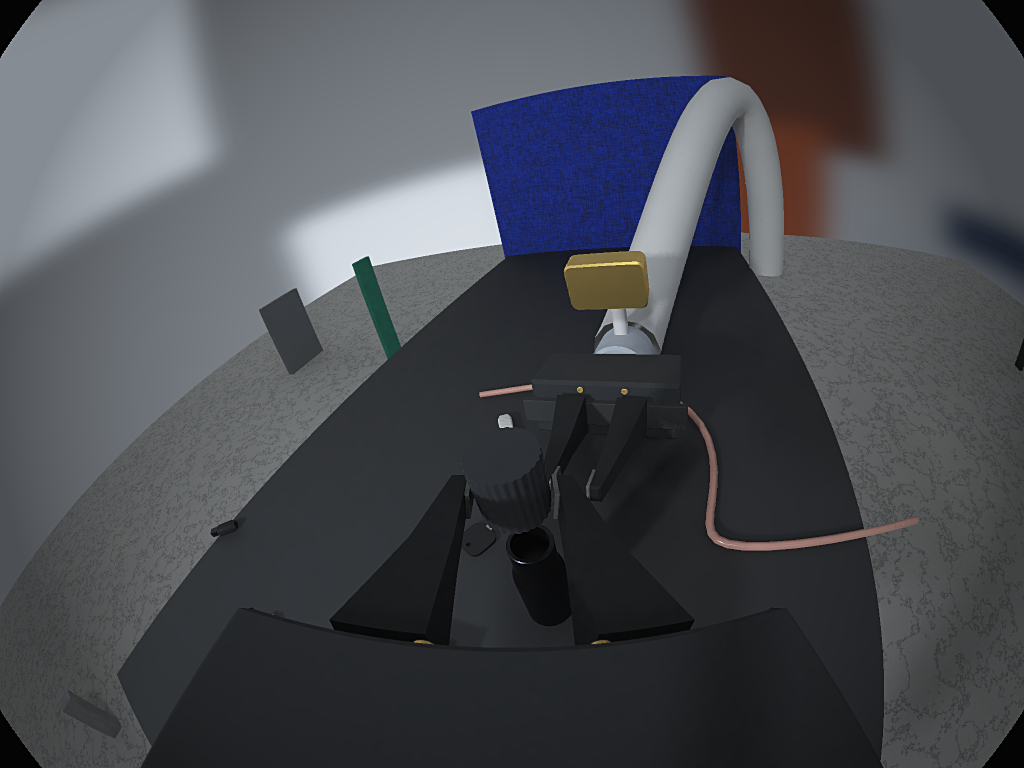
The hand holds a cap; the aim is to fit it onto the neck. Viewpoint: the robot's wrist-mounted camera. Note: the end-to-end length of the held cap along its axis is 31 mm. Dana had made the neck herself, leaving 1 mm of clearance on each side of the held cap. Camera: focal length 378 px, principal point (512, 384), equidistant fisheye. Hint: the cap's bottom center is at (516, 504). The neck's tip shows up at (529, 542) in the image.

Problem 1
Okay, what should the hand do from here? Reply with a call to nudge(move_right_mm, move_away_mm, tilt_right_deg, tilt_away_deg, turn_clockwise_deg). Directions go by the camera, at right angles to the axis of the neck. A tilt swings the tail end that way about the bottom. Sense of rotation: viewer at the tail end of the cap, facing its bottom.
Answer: nudge(0.3, -0.1, 0, 0, 0)
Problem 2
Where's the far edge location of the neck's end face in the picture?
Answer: (523, 525)
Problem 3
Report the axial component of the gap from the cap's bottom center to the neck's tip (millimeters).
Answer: 30.5
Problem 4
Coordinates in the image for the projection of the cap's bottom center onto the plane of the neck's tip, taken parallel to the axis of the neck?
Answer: (529, 542)
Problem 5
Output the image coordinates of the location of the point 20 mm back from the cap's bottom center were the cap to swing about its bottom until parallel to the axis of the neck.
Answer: (506, 473)
